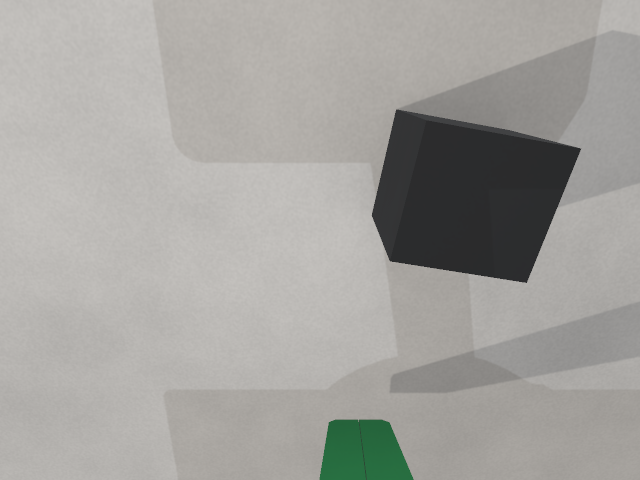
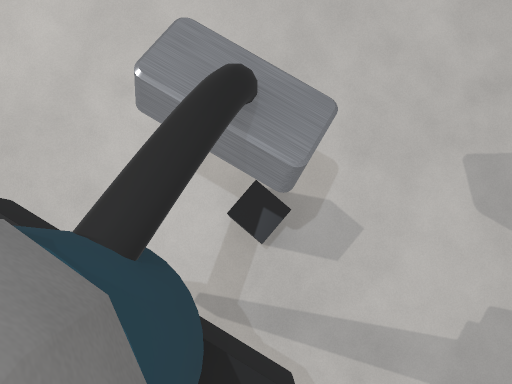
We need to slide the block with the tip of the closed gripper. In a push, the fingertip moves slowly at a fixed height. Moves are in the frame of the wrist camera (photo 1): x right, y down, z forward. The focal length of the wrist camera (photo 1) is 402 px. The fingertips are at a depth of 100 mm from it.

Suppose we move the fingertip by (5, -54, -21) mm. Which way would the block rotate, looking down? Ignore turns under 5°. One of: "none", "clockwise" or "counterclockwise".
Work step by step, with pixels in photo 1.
The push goes from (358, 426) to (391, 200).
In photo 1, it goes mostly up.
The center of mass is at (455, 188). Projected to the push's height, it's at (450, 184).
The push's line passes left of the center of mass.
Pushing up, left of the center of mass, turns it clockwise.
Answer: clockwise
